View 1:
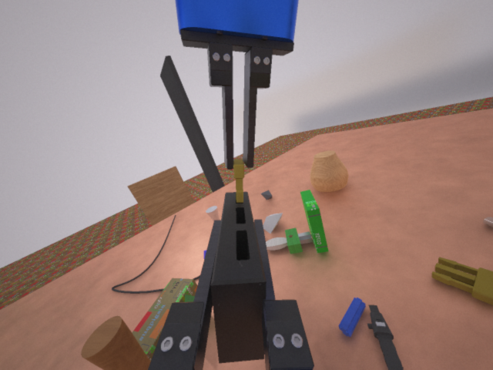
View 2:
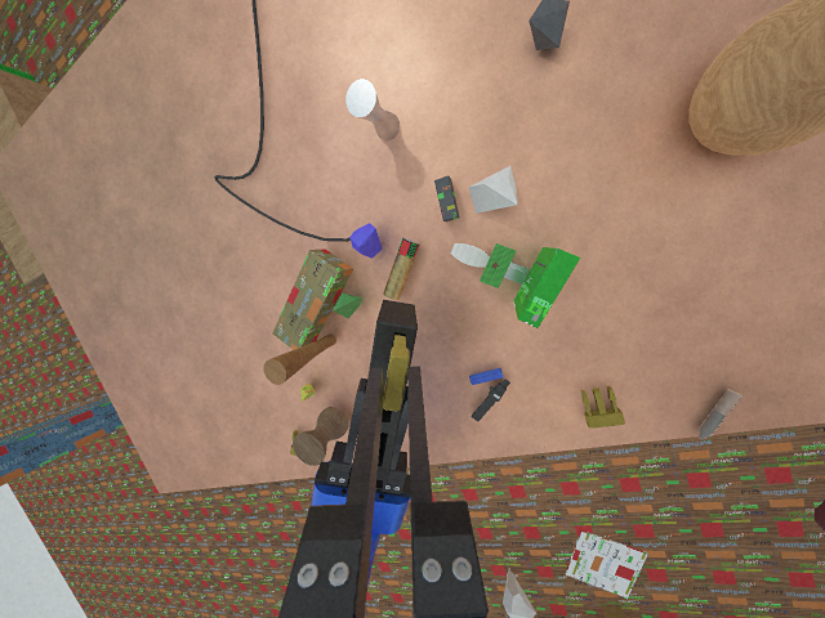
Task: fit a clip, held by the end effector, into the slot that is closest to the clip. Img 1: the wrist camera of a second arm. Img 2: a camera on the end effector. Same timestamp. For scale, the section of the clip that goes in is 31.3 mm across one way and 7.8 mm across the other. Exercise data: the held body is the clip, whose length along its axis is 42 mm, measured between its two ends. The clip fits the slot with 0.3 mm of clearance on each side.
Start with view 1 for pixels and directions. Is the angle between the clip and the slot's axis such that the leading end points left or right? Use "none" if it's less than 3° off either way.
none

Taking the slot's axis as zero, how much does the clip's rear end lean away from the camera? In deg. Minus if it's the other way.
0.0

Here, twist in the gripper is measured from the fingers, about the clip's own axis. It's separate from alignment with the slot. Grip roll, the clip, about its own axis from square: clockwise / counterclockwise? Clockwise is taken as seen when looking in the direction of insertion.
clockwise

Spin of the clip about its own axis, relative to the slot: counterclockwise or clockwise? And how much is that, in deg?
0.0°

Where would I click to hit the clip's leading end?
(239, 197)

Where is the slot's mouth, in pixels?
(239, 197)

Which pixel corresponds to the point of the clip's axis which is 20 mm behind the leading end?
(239, 180)

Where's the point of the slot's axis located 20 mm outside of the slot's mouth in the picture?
(238, 181)

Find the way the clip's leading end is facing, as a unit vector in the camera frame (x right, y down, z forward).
[0.02, 0.95, 0.31]

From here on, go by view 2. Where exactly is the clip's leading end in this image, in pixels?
(397, 354)

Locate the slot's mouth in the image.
(396, 353)

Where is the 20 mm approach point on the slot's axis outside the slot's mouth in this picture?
(395, 366)

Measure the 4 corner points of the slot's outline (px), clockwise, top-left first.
(394, 331), (406, 333), (398, 374), (387, 372)

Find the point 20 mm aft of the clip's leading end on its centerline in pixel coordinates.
(396, 367)

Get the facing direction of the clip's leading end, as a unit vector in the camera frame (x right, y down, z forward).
[-0.03, -0.26, 0.96]

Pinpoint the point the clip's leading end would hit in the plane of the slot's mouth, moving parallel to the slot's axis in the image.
(397, 353)

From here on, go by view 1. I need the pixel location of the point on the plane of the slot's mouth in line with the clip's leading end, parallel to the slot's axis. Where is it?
(239, 197)
